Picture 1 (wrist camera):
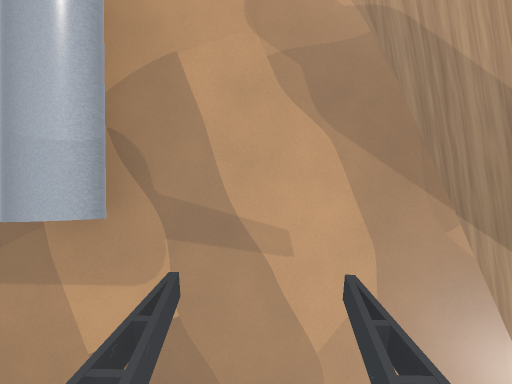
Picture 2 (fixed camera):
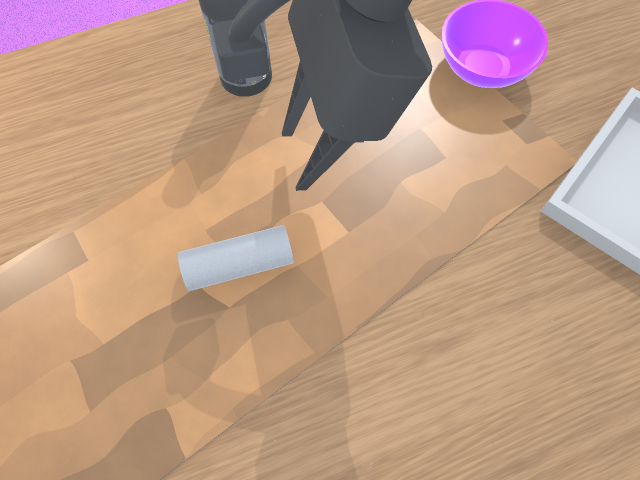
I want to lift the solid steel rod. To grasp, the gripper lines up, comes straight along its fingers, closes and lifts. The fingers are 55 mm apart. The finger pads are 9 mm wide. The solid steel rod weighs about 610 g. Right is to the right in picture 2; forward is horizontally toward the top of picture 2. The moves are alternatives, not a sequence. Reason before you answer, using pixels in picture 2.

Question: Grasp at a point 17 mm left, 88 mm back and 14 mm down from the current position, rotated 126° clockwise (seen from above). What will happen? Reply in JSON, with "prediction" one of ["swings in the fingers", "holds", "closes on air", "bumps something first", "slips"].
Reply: Open fingertips: (243, 247) and (302, 269)
Their height above the table: 11 mm
Way in: a finger hits the solid steel rod at (232, 249).
Answer: {"prediction": "bumps something first"}

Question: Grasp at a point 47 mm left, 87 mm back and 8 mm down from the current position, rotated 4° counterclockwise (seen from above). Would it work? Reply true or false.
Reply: Open fingertips: (228, 226) and (244, 284)
Their height above the table: 16 mm
Way in: clear.
The fingers overlap it by 20 mm from their tips.
Width at the pads: 33 mm
Once gripped, the pads press on it head-on.
Weight: about 610 g
Center of mass: (237, 257)
The pads can hold that.
Answer: true
